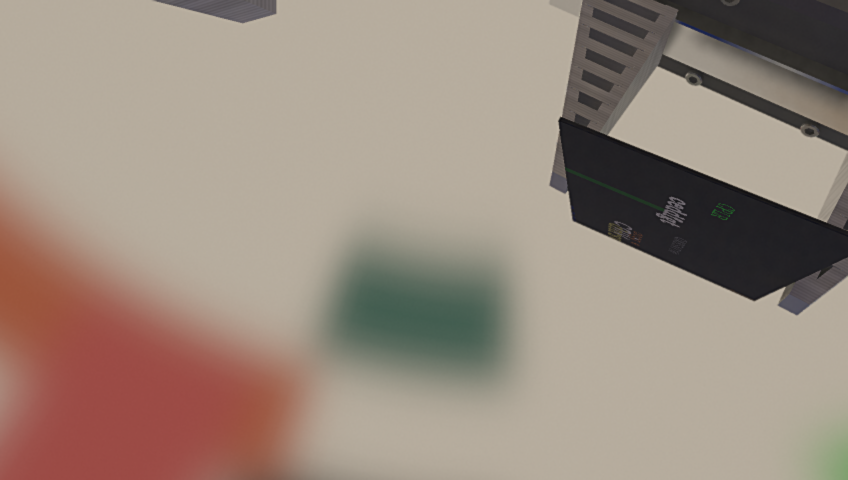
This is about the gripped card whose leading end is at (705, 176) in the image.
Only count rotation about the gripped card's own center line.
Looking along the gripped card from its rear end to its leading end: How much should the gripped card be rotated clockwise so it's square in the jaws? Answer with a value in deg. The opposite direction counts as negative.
-4

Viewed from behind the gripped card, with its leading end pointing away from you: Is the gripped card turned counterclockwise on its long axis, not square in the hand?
No

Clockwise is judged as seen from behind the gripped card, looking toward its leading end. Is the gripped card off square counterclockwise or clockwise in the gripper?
Clockwise

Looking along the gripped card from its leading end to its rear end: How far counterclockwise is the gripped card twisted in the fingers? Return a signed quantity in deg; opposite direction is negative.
4
